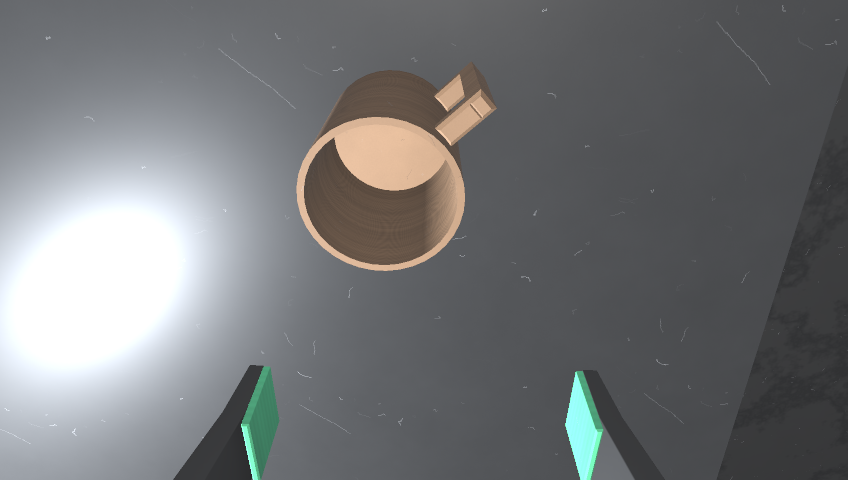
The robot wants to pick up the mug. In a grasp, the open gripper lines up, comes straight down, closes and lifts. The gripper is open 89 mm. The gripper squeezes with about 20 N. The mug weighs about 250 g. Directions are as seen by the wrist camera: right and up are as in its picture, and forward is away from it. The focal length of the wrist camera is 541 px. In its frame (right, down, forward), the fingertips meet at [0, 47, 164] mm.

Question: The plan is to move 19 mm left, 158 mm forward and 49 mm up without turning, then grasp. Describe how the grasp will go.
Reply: A finger catches its edge, and pushes it aside.

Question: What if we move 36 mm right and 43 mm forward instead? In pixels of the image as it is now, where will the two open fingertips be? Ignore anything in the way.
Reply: [399, 362] and [633, 365]

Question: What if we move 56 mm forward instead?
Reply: [313, 354] and [532, 357]

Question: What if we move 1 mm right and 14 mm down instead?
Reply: [278, 438] and [572, 443]

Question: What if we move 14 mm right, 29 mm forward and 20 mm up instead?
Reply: [337, 315] and [587, 318]

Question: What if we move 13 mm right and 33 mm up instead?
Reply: [318, 285] and [612, 289]

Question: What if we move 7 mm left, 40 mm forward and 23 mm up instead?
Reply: [284, 302] and [521, 306]

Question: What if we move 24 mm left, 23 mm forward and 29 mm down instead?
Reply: [225, 458] and [483, 462]

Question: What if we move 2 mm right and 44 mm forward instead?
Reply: [311, 361] and [544, 364]
